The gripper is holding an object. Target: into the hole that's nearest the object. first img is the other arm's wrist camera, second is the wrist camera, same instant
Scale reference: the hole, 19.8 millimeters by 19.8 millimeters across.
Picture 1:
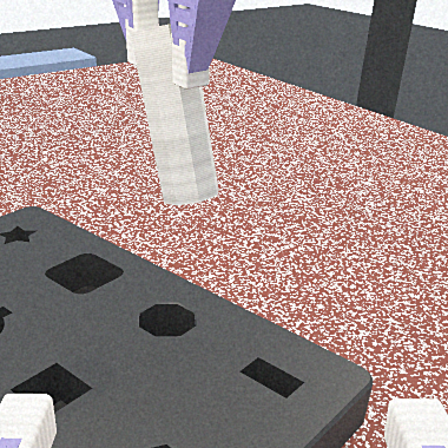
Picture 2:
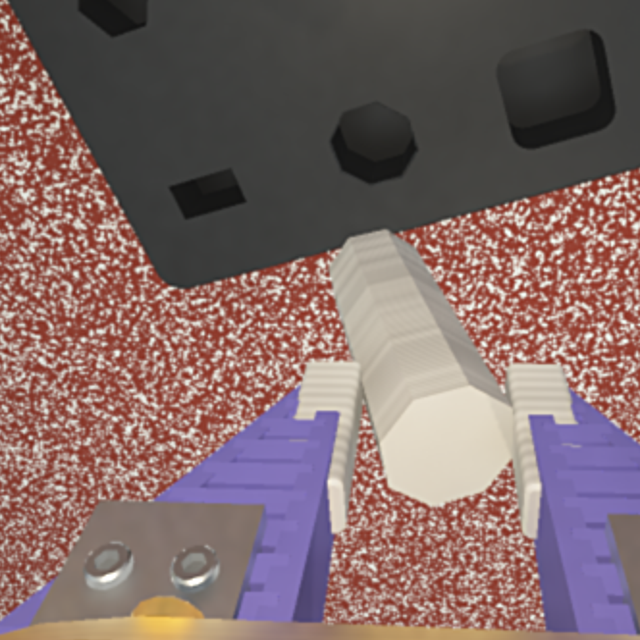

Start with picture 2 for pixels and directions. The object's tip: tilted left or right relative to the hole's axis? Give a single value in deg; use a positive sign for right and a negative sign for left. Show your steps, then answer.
Tip at (375, 273)
50 mm back along its center line: (444, 433)
If it were straight, that would be at (350, 464)
The difference has a component of 87.0 px right
At about 7.48 px/mm, that's 87.0 / 7.48 = 11.6 mm
Its rear end leans asin(11.6 / 50) = 13° that way, so its tip points left
So: -13
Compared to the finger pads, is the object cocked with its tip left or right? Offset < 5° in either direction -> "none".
Left
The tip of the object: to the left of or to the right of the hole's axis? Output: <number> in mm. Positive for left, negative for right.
-4.8
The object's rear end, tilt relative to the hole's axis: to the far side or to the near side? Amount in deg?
Near side, 7°
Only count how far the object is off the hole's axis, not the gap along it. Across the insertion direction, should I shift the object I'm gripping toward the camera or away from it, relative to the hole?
I should shift it toward the camera.
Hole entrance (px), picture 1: (167, 318)
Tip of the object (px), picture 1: (191, 196)
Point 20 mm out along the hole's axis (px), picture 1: (167, 270)
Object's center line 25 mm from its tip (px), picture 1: (177, 120)
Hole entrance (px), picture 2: (373, 145)
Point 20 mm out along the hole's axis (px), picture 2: (367, 177)
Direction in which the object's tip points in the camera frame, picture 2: [-0.20, -0.38, 0.90]
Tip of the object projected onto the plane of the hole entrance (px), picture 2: (386, 185)
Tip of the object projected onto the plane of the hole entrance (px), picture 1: (188, 306)
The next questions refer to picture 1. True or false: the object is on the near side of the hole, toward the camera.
False
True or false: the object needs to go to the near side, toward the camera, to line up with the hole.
True
